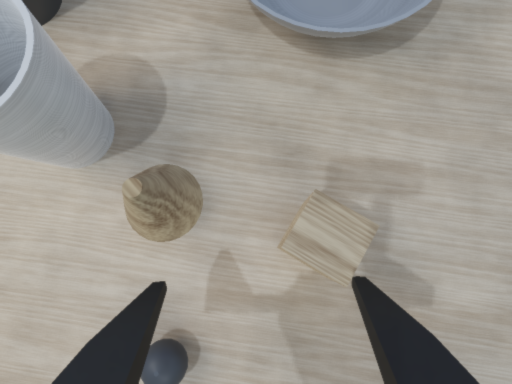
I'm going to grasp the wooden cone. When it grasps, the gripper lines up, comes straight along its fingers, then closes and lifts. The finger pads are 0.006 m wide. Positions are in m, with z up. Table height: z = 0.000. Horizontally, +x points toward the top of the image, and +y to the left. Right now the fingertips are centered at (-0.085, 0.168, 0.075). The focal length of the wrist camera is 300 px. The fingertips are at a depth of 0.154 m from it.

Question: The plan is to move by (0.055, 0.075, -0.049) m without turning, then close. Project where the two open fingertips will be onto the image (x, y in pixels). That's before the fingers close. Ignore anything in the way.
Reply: (88, 196) and (221, 192)

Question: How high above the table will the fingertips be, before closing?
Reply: 0.026 m

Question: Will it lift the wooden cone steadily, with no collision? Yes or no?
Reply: Yes
